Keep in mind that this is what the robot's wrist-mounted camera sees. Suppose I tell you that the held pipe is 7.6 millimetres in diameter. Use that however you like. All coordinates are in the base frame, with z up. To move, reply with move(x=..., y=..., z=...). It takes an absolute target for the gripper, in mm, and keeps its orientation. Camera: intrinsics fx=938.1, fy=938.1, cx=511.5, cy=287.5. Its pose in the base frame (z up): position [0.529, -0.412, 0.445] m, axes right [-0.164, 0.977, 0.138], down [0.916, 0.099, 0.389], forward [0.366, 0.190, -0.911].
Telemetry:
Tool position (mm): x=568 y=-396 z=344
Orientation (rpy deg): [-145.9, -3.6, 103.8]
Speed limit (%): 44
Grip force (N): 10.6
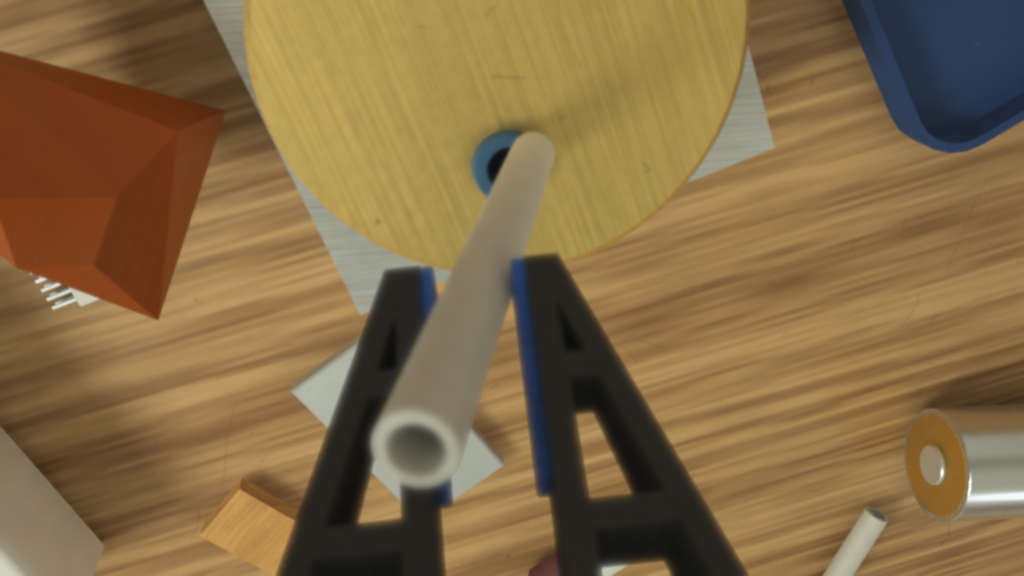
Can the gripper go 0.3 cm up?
move(x=568, y=-396, z=347)
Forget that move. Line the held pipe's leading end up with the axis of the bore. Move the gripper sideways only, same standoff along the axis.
move(x=572, y=-399, z=344)
